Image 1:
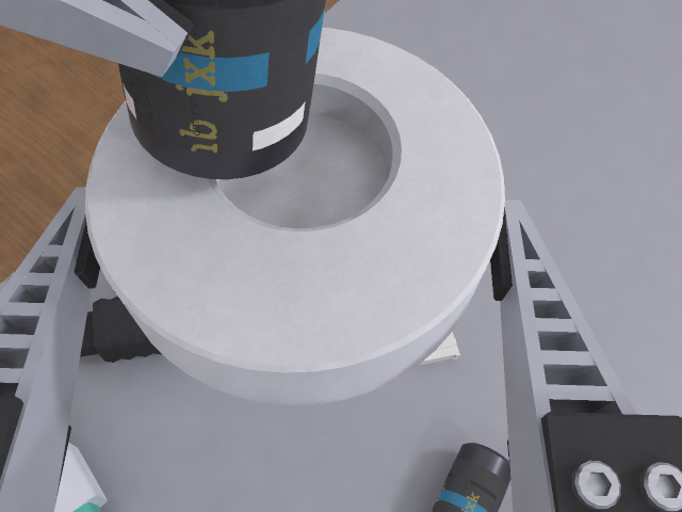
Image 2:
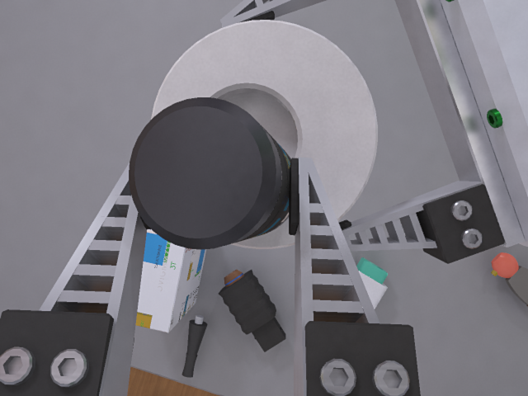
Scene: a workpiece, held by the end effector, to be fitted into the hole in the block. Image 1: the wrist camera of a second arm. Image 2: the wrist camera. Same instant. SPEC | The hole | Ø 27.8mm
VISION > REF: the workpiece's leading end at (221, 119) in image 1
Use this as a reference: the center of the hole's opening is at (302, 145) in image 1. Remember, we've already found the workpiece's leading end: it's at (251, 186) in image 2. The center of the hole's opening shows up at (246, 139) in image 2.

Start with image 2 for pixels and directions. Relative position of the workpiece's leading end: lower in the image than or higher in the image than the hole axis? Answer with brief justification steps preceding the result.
Leading end at (251, 186), hole at (246, 139)
Gap along the axis ≈ 1.9 mm
Pushed straight in, it lands at (251, 186)
Its miss has a component of 47.0 px down in the image
Scale that way ≈ 3.7 px/mm
Offset = 47.0 / 3.7 = 12.7 mm
Answer: Lower
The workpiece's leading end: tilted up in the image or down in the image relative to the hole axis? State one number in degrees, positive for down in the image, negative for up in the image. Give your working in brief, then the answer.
Leading end at (251, 186)
30 mm back along its center line: (224, 179)
If it were straight, that would be at (238, 193)
The difference has a component of 14.0 px up in the image
At about 4.87 px/mm, that's 14.0 / 4.87 = 2.9 mm
Its tail end leans asin(2.9 / 30) = 6° that way, so its leading end points down in the image
Answer: +6
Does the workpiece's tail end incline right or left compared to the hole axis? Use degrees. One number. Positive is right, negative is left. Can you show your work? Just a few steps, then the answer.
Leading end at (251, 186)
30 mm back along its center line: (224, 179)
If it were straight, that would be at (238, 193)
The difference has a component of 14.2 px left
At about 4.84 px/mm, that's 14.2 / 4.84 = 2.9 mm
Its tail end leans asin(2.9 / 30) = 6° that way, so its leading end points right
Answer: -6
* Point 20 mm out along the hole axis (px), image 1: (296, 43)
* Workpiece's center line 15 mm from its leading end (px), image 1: (219, 39)
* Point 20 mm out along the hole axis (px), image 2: (237, 134)
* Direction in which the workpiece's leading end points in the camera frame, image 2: [0.16, 0.04, 0.99]
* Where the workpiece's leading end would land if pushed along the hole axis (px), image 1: (222, 127)
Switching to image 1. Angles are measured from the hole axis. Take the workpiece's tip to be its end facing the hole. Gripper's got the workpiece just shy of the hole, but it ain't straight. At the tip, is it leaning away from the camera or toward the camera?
Toward
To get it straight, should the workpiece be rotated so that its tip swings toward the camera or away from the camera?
Away from the camera
